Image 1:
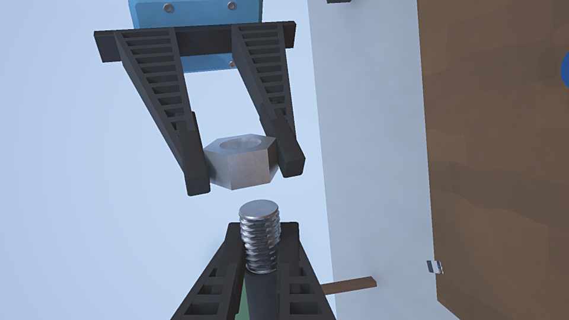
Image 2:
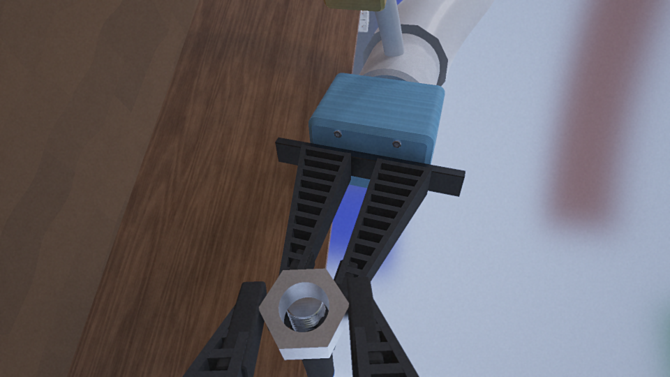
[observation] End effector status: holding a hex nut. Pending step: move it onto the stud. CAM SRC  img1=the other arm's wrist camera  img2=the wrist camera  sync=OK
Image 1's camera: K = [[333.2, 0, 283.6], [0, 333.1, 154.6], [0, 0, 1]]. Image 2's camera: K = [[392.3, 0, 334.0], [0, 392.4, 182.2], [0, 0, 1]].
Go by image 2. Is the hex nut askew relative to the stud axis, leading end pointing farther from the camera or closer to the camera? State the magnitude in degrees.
0 degrees

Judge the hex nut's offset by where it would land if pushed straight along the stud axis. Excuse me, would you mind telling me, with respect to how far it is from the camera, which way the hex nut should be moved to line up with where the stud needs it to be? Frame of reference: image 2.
Farther from the camera

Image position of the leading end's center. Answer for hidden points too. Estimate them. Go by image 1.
[244, 175]

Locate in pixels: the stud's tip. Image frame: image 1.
[258, 207]

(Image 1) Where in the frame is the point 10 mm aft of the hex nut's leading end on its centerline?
[241, 152]

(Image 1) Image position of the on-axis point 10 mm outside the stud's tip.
[256, 183]

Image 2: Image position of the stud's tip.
[303, 298]

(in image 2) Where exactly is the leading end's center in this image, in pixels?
[307, 320]

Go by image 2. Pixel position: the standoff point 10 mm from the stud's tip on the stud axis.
[301, 288]

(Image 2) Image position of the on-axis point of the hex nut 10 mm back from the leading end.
[304, 310]

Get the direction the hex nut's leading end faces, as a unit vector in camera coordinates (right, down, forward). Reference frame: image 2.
[0.02, 0.60, 0.80]

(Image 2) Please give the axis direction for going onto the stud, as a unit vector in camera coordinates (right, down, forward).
[0.02, 0.60, 0.80]

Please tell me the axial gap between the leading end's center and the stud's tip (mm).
9.7

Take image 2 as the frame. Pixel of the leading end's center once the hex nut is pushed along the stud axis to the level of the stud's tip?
[309, 328]

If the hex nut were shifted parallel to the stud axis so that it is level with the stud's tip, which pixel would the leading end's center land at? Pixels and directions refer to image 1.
[246, 197]
